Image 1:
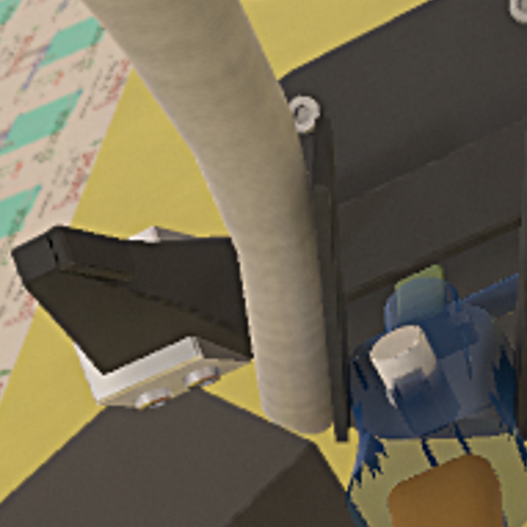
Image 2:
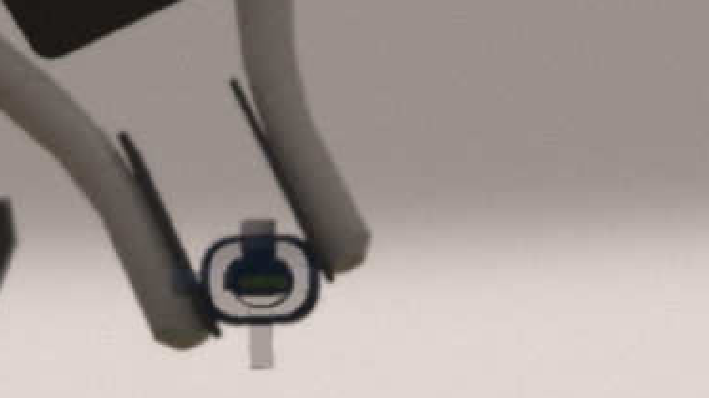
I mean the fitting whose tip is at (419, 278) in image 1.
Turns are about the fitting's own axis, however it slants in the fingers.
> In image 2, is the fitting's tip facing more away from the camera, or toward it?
Toward
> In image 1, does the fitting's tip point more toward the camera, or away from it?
Away
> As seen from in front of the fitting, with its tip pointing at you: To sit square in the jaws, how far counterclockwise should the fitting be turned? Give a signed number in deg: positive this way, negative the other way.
25
